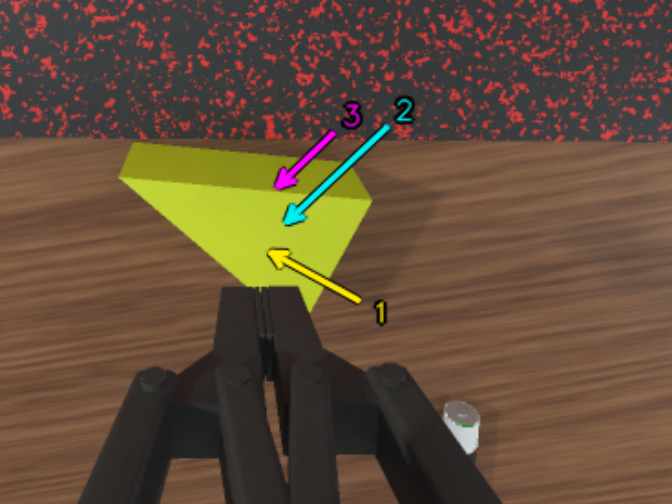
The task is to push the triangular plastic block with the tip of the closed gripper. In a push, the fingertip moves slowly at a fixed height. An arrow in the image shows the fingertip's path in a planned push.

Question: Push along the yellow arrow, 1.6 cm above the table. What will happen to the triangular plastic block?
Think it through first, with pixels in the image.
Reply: The push goes from [358, 300] to [271, 252].
In the image, it goes mostly left.
The center of mass is at [261, 215]. Projected to the push's height, it's at [260, 209].
The push's line passes below the center of mass.
Pushing left, below the center of mass, turns it clockwise.
Answer: It slides, and turns clockwise by about 35° (seen from above).
